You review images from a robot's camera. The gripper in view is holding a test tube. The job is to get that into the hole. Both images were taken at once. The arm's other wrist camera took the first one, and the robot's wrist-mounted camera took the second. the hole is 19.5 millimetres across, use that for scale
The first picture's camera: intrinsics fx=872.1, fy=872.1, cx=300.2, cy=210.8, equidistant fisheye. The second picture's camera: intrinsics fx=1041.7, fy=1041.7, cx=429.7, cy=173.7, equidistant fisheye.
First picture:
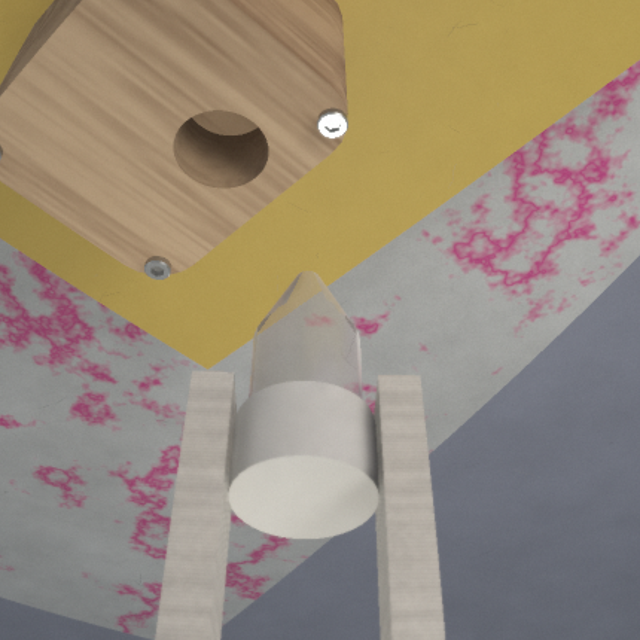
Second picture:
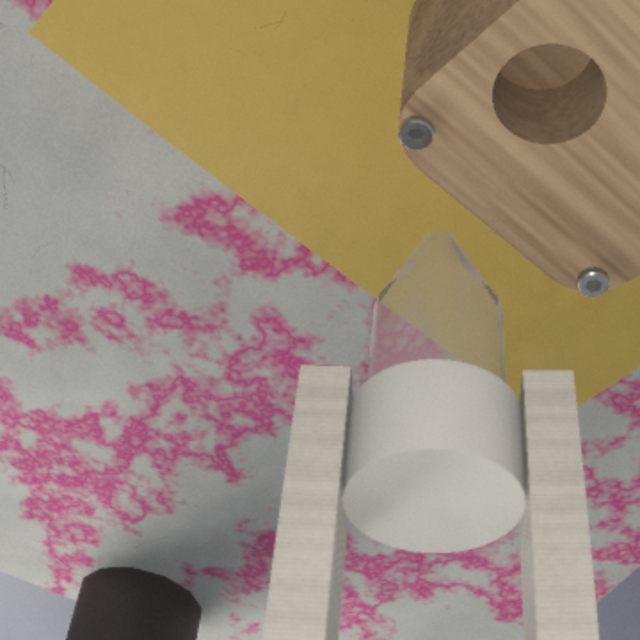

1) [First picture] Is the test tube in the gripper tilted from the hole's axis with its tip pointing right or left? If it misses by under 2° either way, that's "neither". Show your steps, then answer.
Tip at (308, 280)
30 mm back along its center line: (305, 419)
If it were straight, that would be at (306, 425)
The difference has a component of 1.9 px left
At about 7.02 px/mm, that's 1.9 / 7.02 = 0.3 mm
Its tail end leans asin(0.3 / 30) = 1° that way, so its tip points right
Answer: neither
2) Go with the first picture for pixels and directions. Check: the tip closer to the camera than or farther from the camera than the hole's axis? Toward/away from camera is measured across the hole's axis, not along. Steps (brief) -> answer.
The first picture: tip at (308, 280), hole at (220, 150)
The second picture: tip at (439, 241), hole at (549, 95)
Let g be the gap along the axis, d the offset away from the first picture's camera, and s the offset to the right in the first picture
s ≈ 17.8 mm
In the first picture it looks 19.2 mm out along the axis: 0.59 g + 0.8 d - 0.07 s = 19.2
In the second picture it looks 17.6 mm out along the axis: 0.5 g - 0.83 d - 0.24 s = 17.6
Solving: g = 38.7 mm, d = -3.0 mm
Answer: Closer
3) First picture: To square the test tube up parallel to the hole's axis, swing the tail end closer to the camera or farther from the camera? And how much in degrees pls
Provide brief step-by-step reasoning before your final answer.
If it were straight, the test tube would be seen about 44° from end-on
It's seen about 41° from end-on
Its tail end leans 44 - 41 = 3° closer to the camera, so its tip points farther from the camera
Answer: 3° farther
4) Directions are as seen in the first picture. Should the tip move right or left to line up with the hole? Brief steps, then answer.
Tip at (308, 280), hole at (220, 150)
Gap along the axis ≈ 38.7 mm
Pushed straight in, it lands at (309, 145)
Its miss has a component of 88.1 px right
Scale that way ≈ 4.96 px/mm
Offset = 88.1 / 4.96 = 17.8 mm
Answer: Left
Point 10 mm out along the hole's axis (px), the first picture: (216, 180)
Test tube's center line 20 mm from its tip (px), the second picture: (437, 345)
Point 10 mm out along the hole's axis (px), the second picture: (554, 126)
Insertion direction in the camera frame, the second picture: [0.02, -0.56, 0.83]
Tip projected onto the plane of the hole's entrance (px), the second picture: (443, 101)
